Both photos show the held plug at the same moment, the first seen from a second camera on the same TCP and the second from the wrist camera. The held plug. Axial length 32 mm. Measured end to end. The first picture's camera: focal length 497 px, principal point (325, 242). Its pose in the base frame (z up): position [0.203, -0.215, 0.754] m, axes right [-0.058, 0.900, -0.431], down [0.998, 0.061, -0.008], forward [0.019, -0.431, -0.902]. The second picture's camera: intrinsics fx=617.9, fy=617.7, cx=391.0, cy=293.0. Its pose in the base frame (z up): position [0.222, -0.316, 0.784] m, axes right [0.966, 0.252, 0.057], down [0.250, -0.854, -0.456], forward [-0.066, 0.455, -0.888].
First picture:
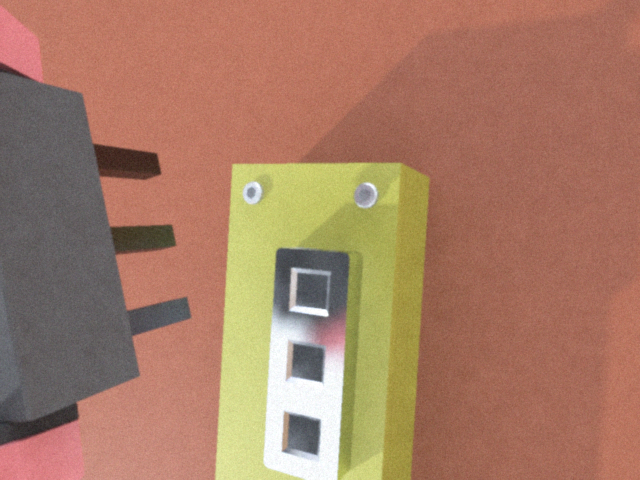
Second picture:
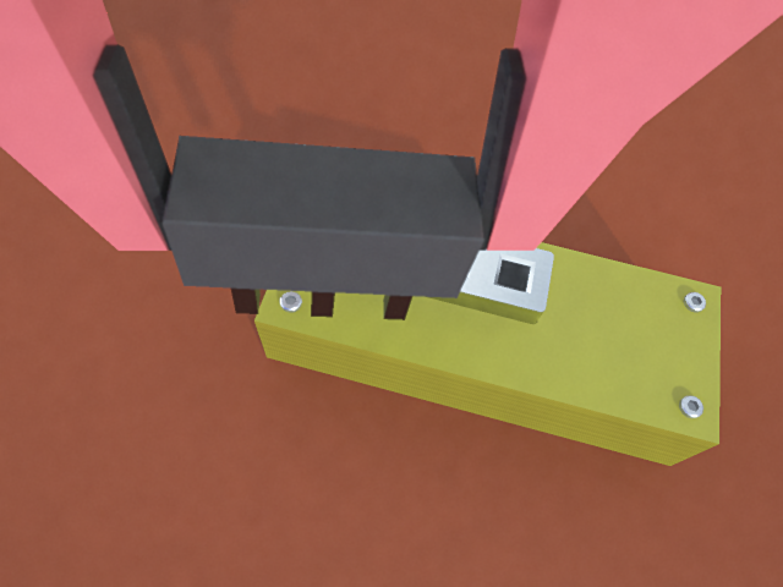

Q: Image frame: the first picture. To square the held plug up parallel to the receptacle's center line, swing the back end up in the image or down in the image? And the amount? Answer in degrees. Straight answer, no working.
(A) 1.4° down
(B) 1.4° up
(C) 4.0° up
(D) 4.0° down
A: C
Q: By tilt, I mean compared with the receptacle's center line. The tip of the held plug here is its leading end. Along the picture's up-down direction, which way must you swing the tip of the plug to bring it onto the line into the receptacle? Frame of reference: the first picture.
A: Downward
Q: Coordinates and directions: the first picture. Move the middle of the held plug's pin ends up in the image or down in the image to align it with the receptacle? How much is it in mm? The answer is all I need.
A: 24.2 mm down
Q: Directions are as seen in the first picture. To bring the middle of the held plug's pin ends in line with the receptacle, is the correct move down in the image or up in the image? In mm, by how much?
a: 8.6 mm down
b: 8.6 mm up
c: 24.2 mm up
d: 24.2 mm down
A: d
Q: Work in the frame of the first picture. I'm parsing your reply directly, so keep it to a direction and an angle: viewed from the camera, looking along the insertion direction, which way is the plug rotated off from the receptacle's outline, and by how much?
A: counterclockwise 15.5°
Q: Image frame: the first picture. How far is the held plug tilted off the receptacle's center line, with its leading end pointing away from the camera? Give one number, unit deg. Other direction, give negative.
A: +1.3
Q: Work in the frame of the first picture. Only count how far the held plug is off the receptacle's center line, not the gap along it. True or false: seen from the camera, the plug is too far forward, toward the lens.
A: False
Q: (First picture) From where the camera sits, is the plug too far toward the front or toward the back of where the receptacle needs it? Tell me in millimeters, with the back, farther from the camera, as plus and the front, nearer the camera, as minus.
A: +16.4 mm
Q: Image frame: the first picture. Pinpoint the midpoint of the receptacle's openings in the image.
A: (305, 363)
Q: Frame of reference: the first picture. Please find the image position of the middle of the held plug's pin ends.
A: (166, 237)
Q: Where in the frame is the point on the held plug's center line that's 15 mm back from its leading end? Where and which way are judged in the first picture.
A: (90, 242)
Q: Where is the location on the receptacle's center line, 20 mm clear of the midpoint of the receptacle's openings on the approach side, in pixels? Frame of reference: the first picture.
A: (232, 397)
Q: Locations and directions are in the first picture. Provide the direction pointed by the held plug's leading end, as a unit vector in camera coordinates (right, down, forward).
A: [0.40, -0.06, 0.92]
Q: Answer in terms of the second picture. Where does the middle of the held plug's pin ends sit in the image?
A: (322, 307)
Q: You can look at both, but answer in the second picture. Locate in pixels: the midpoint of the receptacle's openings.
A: (454, 258)
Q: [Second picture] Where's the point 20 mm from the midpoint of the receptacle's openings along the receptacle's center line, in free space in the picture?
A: (472, 196)
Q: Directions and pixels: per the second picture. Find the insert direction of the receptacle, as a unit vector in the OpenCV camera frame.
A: [-0.06, 0.46, 0.89]
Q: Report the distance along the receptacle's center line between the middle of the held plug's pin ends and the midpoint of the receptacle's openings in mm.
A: 10.2 mm
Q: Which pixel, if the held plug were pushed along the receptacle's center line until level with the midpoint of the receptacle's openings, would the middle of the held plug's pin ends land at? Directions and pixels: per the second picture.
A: (324, 331)
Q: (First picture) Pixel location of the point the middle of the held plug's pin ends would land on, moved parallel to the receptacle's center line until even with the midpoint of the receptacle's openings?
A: (206, 238)
